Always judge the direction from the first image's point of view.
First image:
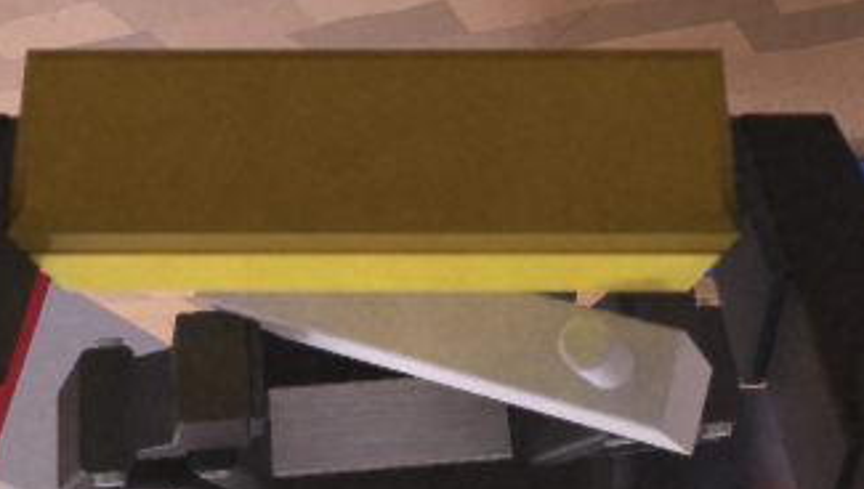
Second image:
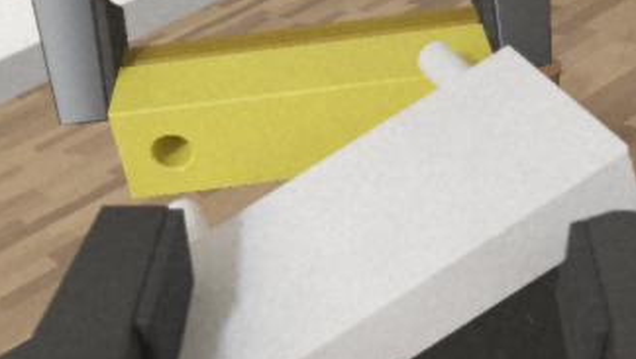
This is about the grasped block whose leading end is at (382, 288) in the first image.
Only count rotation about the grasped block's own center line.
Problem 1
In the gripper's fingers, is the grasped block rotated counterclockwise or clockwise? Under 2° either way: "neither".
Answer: Clockwise
